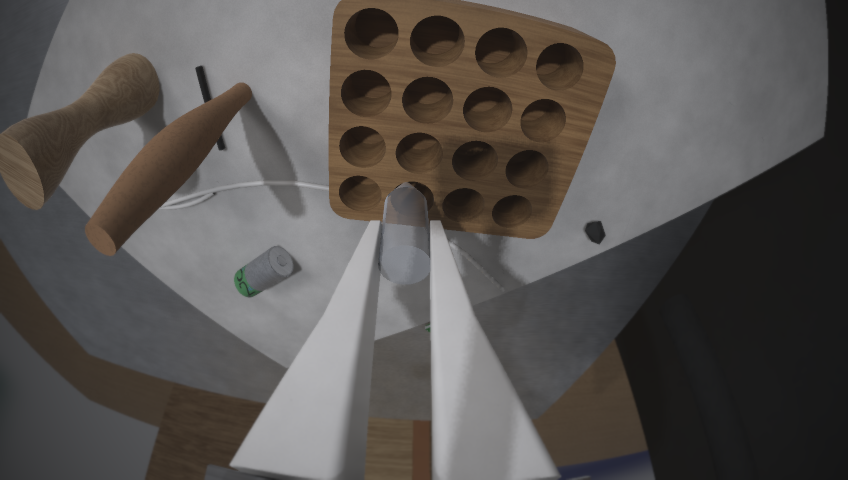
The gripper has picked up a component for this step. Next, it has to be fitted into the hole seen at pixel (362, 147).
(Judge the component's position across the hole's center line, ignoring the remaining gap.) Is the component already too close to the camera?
No

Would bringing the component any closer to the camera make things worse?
No

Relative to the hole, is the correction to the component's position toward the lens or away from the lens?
Toward the lens

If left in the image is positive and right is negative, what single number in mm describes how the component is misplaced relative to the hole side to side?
-25.4 mm

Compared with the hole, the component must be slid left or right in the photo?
Left

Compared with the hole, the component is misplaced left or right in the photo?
Right

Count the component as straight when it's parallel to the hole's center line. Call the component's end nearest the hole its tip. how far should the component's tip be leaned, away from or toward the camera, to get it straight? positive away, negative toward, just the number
-4°

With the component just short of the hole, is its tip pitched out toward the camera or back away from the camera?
Back away from the camera

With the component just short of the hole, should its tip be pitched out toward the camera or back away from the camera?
Out toward the camera
